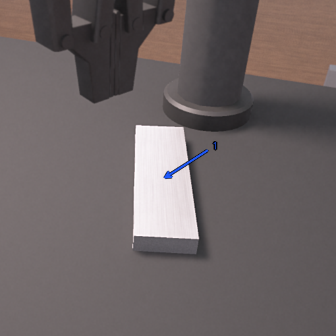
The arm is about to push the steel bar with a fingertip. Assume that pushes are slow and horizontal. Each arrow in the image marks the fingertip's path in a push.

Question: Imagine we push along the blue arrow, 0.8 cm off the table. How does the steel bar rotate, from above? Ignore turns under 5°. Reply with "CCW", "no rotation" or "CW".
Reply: CCW
